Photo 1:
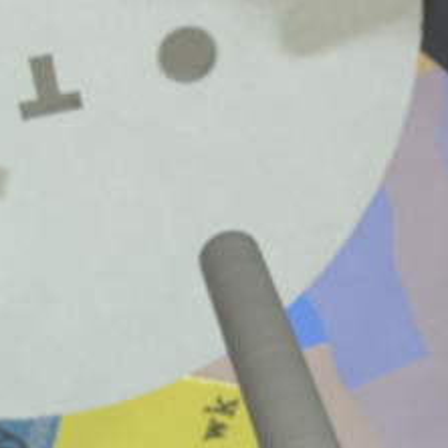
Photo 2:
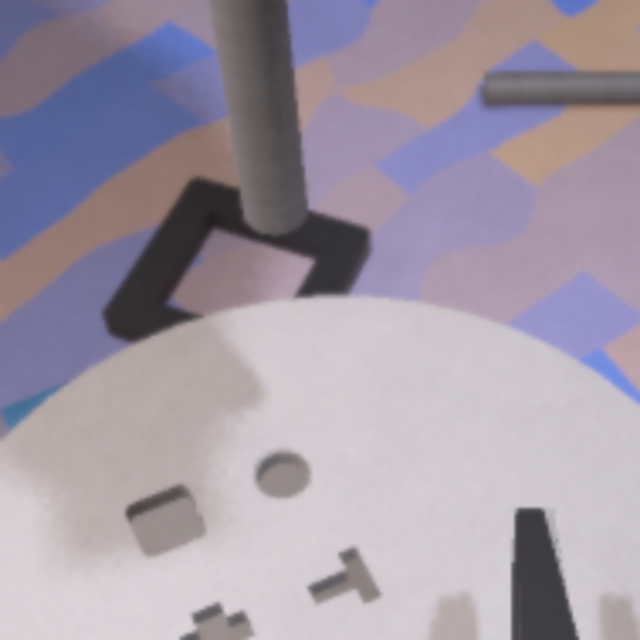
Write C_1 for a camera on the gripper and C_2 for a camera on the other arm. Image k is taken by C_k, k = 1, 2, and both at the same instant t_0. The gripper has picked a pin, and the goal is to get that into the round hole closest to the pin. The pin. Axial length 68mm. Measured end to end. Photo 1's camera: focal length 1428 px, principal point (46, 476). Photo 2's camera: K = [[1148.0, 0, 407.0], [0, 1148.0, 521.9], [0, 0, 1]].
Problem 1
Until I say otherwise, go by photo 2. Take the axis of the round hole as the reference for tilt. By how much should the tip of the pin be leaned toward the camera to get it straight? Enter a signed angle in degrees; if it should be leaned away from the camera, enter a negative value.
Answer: -3°
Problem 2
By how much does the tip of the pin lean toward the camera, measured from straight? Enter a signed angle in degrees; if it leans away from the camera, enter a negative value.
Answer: 3°
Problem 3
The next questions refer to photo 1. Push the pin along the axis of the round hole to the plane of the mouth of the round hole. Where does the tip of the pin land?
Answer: (186, 82)
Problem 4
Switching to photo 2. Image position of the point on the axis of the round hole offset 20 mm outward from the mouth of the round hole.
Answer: (271, 399)
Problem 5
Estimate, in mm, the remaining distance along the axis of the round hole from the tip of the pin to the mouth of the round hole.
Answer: 56.0 mm
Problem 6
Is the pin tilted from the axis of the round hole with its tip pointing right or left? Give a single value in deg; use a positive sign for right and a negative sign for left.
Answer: 0
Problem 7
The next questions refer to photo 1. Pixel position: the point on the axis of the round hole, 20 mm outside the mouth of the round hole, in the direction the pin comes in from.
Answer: (201, 108)
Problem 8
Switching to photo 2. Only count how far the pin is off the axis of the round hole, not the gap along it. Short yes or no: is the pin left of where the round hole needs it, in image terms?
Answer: No
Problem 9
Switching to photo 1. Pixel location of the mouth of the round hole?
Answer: (187, 56)
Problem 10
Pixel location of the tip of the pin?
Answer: (229, 258)
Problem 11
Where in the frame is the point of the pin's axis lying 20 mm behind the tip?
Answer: (261, 345)
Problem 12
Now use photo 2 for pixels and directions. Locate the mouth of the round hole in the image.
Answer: (283, 472)
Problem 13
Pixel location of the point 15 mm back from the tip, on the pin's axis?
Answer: (261, 102)
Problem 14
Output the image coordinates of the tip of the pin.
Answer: (276, 211)
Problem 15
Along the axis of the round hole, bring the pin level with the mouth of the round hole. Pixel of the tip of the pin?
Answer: (308, 467)
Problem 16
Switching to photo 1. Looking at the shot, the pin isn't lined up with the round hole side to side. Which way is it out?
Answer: Left
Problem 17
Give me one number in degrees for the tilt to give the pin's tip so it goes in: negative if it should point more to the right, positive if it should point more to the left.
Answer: -3°
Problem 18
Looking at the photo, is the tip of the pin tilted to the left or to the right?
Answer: To the left.
